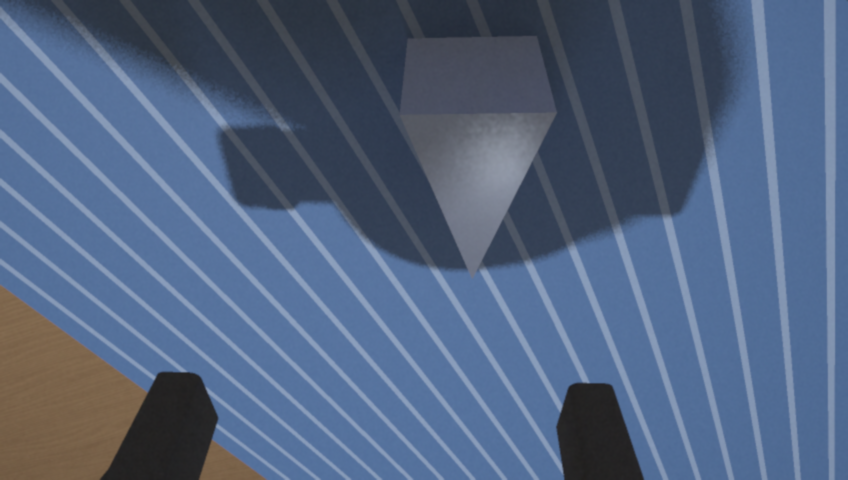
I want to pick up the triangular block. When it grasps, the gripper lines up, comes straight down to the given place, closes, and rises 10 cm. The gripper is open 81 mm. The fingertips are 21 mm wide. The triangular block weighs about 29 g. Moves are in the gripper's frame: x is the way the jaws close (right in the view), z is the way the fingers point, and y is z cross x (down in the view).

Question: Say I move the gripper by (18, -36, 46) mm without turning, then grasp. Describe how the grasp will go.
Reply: It's held firmly, and lifts cleanly.

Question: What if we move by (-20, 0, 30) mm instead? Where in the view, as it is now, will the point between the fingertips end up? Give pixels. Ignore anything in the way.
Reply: (320, 301)

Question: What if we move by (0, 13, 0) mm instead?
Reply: (387, 433)

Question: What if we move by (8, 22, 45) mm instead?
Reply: (425, 314)

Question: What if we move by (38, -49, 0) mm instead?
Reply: (593, 255)
